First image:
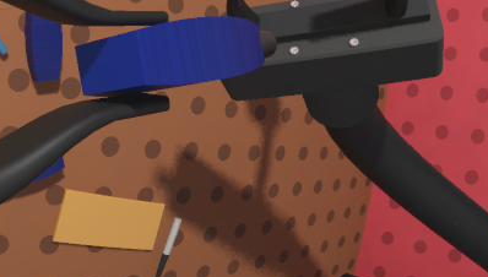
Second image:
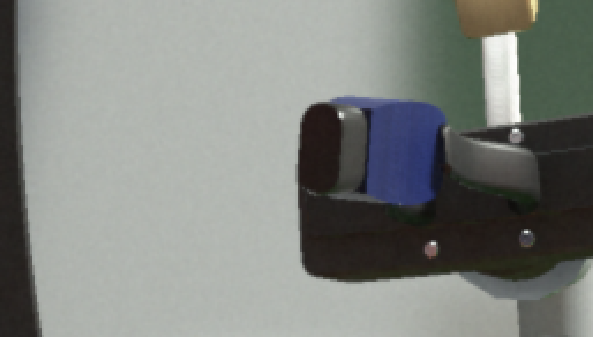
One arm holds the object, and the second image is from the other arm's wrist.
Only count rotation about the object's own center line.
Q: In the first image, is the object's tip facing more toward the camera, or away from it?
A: Away
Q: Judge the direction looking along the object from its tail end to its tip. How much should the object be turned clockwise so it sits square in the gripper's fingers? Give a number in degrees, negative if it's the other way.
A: +11.6
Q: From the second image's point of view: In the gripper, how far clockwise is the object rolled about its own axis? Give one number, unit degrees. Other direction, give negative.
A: +11.6
